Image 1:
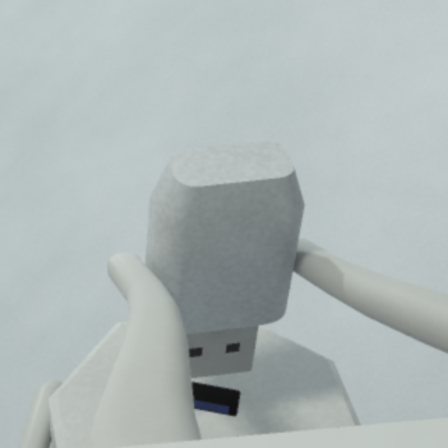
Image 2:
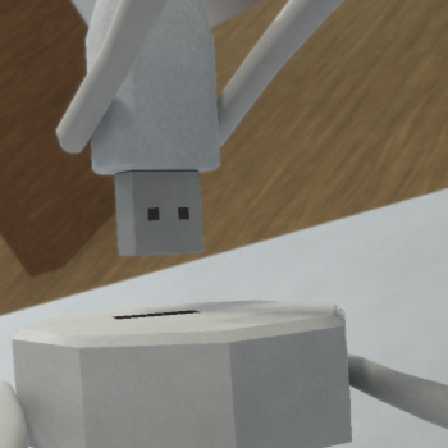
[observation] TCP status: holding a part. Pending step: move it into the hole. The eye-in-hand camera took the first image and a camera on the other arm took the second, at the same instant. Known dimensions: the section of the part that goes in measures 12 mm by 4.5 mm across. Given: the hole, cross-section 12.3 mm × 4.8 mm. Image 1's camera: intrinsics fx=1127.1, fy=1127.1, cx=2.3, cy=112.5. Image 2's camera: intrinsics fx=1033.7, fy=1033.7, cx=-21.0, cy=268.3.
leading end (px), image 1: (206, 364)
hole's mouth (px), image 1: (196, 395)
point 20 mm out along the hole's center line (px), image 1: (202, 305)
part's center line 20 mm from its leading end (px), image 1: (218, 264)
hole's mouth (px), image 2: (156, 314)
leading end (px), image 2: (161, 254)
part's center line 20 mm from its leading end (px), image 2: (154, 115)
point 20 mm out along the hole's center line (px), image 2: (146, 177)
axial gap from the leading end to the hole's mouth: 9 mm
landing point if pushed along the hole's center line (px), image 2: (165, 314)
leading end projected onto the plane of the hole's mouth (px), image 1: (203, 402)

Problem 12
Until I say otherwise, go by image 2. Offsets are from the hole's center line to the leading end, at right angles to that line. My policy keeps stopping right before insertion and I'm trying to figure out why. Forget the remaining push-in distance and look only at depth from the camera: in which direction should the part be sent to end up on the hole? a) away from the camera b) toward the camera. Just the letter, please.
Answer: a

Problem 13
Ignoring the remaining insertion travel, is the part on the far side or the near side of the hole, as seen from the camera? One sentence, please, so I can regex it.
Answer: It is on the near side.

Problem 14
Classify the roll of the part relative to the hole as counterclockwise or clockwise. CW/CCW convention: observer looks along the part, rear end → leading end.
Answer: counterclockwise

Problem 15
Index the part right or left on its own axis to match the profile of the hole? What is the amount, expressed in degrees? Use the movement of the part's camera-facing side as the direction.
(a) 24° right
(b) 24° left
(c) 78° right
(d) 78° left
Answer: b

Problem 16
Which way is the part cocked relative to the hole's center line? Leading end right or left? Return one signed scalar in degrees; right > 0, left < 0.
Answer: -1

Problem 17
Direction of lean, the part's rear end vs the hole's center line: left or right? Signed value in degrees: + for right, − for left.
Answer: 1

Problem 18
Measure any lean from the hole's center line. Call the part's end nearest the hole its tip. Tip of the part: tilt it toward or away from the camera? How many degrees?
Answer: Away, 3°

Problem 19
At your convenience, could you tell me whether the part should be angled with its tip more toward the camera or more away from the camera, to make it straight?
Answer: Away

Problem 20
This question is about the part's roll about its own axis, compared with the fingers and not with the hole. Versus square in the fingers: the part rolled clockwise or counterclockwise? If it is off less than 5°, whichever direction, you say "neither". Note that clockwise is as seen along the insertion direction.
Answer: neither

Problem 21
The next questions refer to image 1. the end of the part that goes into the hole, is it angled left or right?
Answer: left

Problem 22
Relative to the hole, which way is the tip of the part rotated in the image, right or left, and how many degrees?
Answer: Left, 2 degrees

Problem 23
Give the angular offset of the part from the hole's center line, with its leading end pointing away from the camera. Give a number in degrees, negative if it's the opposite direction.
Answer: -2

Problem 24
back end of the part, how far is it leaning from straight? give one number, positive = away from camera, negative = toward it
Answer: +2°
